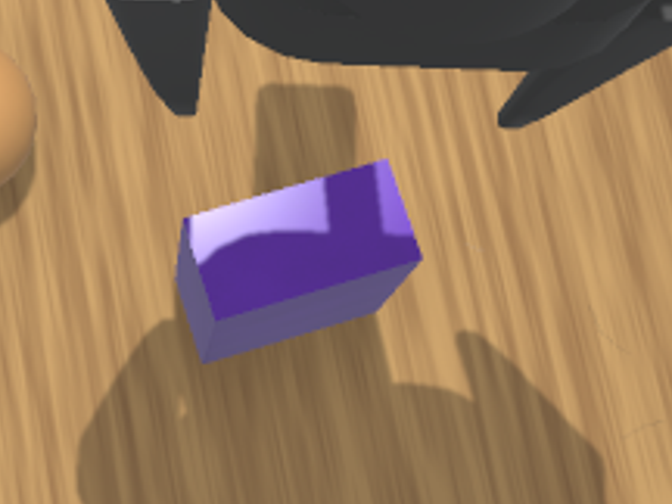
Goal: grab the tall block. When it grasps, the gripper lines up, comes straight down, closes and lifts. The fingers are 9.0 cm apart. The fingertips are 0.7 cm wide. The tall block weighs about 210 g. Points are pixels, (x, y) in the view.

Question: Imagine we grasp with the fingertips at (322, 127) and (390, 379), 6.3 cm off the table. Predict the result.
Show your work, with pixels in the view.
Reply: Way in: clear.
The fingers overlap it by 3.6 cm from their tips.
Width at the pads: 3.4 cm
Once gripped, the pads press on it head-on.
Weight: about 210 g
Center of mass: (287, 269), 2.2 cm horizontally from the middle of where it's gripped
The pads can hold that.
Answer: It's held firmly, and lifts cleanly.
